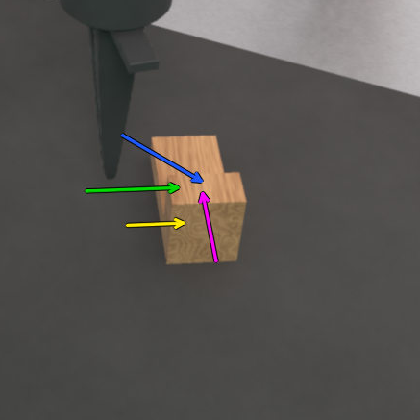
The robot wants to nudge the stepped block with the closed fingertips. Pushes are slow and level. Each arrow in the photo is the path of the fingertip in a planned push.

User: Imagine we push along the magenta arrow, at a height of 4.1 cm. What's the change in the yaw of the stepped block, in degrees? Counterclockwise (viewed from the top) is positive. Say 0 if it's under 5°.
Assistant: 0

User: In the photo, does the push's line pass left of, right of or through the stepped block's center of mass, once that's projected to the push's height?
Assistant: Through it

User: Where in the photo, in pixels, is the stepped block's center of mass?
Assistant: (196, 200)

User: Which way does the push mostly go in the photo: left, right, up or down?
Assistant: up

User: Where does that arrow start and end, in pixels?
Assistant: From (216, 261) to (202, 193)
